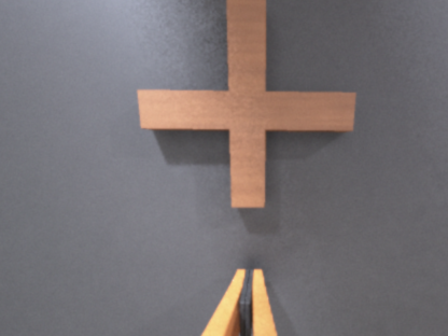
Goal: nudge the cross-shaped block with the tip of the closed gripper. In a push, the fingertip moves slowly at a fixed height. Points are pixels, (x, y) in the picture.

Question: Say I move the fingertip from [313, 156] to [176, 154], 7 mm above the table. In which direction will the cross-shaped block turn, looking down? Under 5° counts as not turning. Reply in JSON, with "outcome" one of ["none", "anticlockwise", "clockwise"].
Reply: {"outcome": "clockwise"}
